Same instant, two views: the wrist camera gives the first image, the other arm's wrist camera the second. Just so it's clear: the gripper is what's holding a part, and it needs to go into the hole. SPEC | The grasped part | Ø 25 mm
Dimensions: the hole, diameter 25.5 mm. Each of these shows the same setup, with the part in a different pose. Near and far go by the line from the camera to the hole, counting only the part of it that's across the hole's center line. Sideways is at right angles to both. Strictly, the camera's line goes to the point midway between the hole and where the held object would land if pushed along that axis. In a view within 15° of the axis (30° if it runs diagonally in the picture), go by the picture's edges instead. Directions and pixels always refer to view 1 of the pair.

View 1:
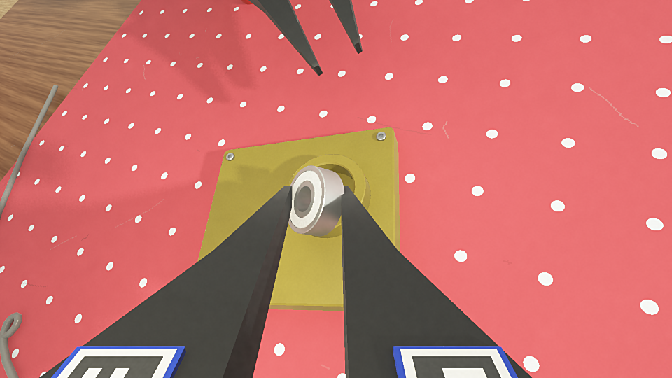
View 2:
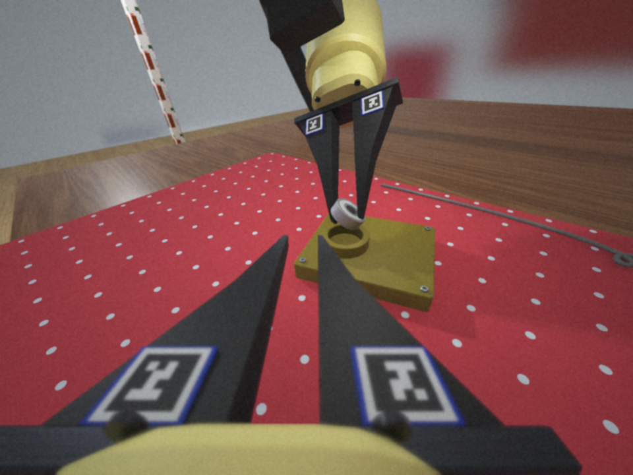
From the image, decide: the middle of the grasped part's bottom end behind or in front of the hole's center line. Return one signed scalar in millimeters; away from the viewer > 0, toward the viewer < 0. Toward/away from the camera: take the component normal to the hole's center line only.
-9.3
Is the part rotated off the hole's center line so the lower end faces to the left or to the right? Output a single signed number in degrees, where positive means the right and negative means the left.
30
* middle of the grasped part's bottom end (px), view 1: (322, 202)

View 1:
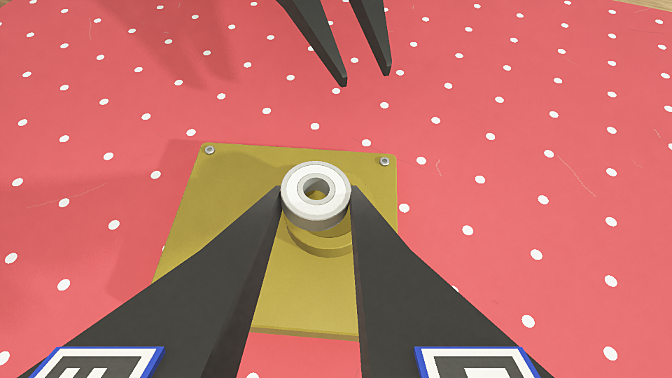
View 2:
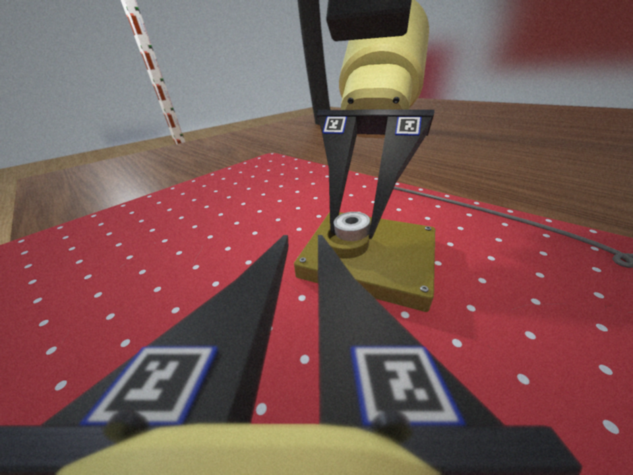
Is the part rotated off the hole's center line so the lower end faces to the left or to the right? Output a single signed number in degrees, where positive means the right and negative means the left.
-5
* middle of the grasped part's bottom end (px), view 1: (315, 201)

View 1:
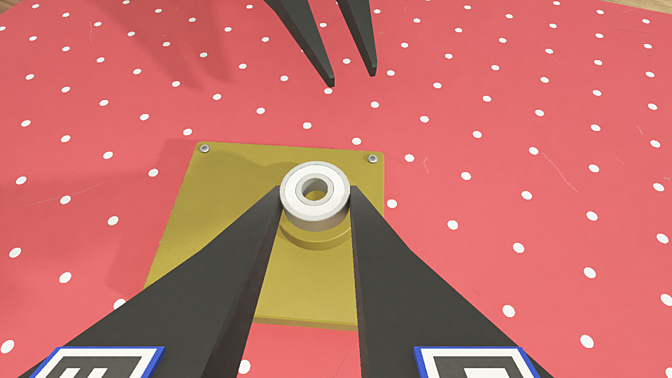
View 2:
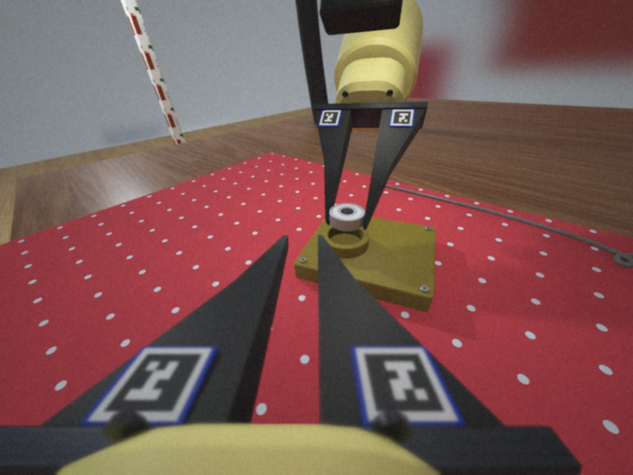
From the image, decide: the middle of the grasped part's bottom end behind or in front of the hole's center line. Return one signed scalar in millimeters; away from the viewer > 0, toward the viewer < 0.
-4.6
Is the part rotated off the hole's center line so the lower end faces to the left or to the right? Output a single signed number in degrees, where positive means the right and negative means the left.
1
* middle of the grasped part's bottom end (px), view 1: (316, 201)
